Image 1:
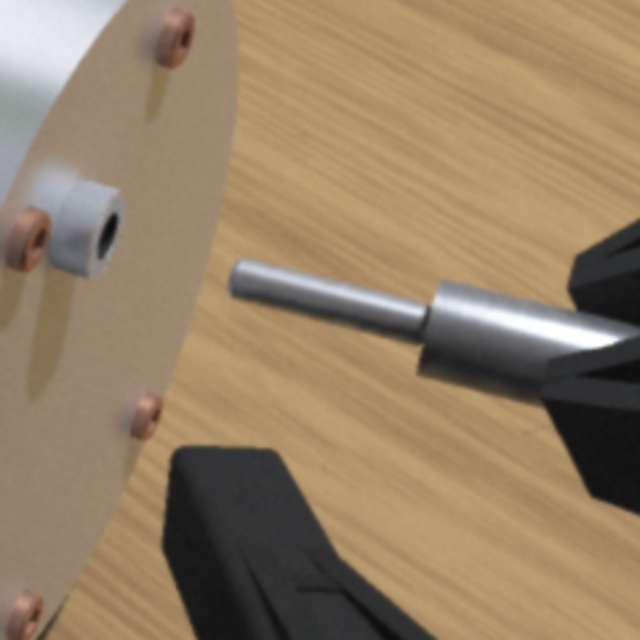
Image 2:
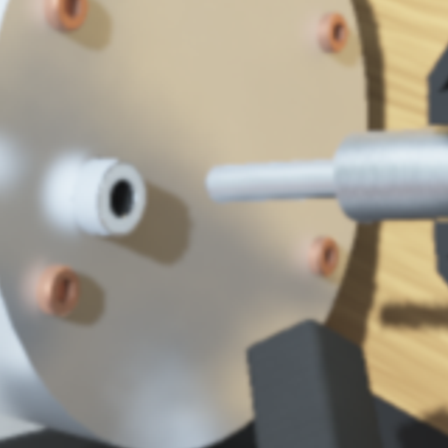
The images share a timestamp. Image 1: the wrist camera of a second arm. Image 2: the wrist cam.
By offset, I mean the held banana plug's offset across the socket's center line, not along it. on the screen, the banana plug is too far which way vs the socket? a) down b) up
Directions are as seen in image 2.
b
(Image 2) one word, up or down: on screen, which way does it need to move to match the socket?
down
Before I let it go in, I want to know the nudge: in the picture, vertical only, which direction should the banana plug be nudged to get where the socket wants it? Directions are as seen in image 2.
Down
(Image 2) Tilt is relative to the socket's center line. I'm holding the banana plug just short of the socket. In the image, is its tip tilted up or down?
Down
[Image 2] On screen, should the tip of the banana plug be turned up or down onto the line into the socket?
up
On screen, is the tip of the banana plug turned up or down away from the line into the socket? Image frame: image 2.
down
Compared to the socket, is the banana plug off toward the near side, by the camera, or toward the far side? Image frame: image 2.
Toward the far side, 2 mm.
